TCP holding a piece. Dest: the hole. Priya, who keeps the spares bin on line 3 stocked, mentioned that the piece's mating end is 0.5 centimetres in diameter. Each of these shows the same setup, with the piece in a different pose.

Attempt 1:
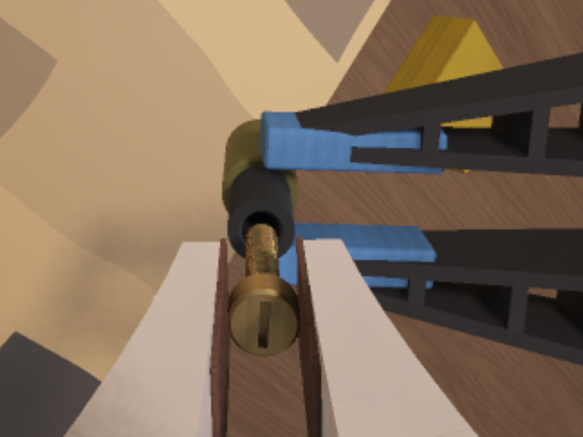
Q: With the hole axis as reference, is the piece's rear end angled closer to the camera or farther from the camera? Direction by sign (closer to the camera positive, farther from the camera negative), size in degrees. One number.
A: 0.0
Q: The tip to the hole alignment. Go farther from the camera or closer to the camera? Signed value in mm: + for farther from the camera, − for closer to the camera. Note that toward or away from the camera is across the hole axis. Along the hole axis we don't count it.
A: 0.0
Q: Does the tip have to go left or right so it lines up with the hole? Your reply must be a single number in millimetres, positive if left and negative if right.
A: 0.0
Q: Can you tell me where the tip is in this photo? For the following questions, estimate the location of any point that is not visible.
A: x=261, y=238

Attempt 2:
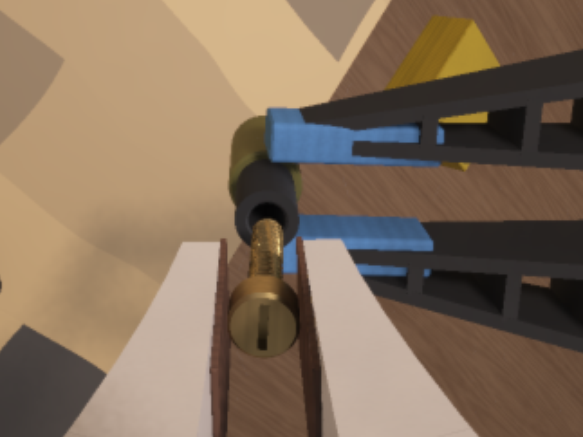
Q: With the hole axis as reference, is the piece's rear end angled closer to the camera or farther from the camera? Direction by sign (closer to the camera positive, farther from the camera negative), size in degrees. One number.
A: -2.6
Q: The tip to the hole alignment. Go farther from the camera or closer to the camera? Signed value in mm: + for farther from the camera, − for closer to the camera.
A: 2.0
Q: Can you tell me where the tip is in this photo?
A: x=267, y=232

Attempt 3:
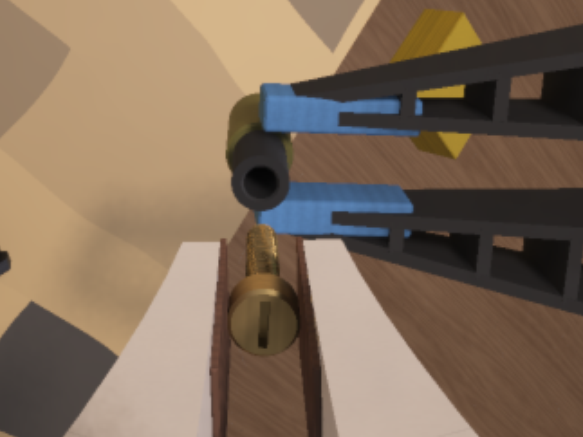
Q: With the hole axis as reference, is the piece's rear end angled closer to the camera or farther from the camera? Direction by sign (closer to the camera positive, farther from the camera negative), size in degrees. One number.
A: 0.0
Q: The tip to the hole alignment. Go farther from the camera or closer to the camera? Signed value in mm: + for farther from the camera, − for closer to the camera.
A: 0.0
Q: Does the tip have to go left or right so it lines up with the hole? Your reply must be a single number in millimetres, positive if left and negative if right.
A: -0.1
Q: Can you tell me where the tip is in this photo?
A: x=261, y=237

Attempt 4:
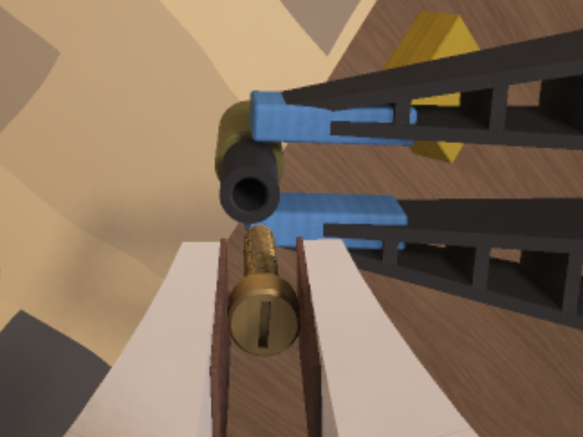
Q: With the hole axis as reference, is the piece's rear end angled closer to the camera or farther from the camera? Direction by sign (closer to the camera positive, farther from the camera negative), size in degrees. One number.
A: 0.1
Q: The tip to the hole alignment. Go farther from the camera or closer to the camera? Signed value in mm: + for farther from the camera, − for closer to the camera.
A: 0.1
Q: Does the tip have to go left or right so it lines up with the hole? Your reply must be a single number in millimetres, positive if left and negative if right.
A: 1.5
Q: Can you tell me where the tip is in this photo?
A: x=259, y=238
